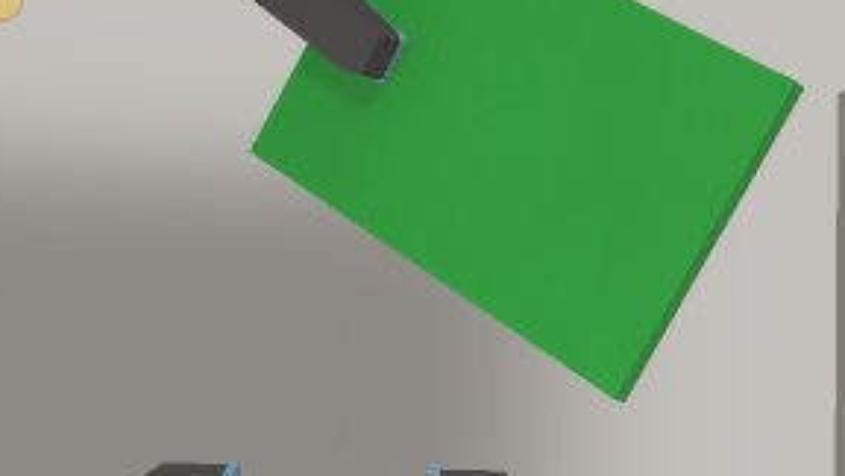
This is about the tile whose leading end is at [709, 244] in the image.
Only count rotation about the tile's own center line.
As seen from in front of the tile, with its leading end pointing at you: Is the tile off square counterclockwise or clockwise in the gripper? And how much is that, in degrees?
Clockwise, 10.3°
